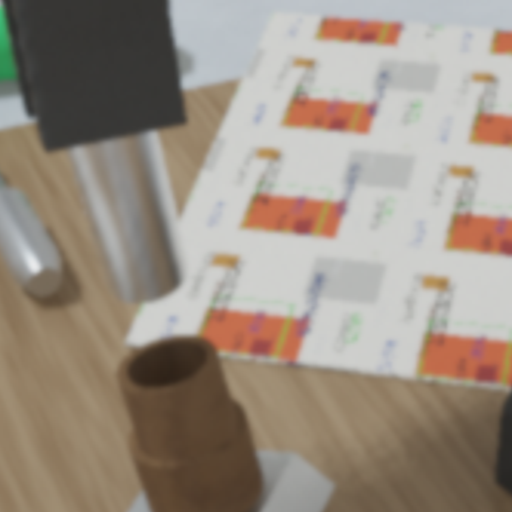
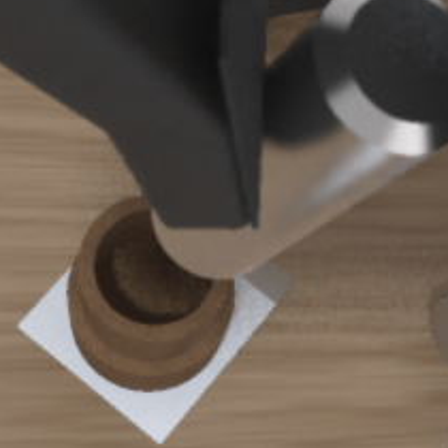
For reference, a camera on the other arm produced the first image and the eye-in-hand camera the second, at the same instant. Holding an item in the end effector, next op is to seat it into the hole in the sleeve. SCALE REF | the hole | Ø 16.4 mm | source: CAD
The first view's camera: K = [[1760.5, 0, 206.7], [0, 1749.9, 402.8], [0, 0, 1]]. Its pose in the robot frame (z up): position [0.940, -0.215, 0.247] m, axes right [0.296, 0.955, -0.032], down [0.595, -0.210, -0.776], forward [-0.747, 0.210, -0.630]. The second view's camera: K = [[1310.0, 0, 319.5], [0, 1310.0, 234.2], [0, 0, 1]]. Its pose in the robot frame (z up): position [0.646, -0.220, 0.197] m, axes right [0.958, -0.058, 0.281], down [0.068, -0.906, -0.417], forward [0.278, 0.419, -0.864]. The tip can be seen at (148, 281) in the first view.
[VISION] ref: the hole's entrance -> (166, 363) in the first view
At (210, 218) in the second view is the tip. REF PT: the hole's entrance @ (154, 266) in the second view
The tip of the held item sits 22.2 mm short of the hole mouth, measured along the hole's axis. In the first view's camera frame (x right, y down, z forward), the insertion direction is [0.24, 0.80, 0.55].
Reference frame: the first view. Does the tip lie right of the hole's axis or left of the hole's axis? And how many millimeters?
1.3 mm right
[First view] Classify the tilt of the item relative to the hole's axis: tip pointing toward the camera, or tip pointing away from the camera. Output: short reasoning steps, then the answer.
If it were straight, the item would be seen about 61° from end-on
It's seen about 47° from end-on
Its back end leans 61 - 47 = 14° toward the camera, so its tip points away from the camera
Answer: away
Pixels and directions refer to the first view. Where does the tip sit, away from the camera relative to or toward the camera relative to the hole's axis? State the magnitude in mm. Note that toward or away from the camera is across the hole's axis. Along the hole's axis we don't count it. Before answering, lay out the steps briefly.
The first view: tip at (148, 281), hole at (166, 363)
The second view: tip at (210, 218), hole at (154, 266)
Let g be the gap along the axis, d the offset away from the first view's camera, and s the offset to the right in the first view
s ≈ 1.3 mm
In the first view it looks 15.8 mm out along the axis: 0.85 g + 0.52 d = 15.8
In the second view it looks 6.0 mm across the axis (right is positive): -1.0 d + 0.01 s = 6.0
Solving: g = 22.3 mm, d = -6.0 mm
Answer: 6.0 mm toward
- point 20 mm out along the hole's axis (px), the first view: (140, 278)
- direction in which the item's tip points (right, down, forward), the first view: [0.17, 0.66, 0.73]
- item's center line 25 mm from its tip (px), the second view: (286, 157)
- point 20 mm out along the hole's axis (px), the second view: (159, 227)
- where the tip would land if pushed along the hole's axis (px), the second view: (199, 262)
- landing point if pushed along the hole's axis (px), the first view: (177, 376)
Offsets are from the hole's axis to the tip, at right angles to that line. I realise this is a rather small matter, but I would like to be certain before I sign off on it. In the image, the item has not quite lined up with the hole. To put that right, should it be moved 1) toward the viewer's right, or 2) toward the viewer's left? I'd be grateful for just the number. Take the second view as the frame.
2
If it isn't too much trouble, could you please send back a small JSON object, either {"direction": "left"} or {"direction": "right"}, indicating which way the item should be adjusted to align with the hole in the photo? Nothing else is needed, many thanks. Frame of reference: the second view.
{"direction": "left"}
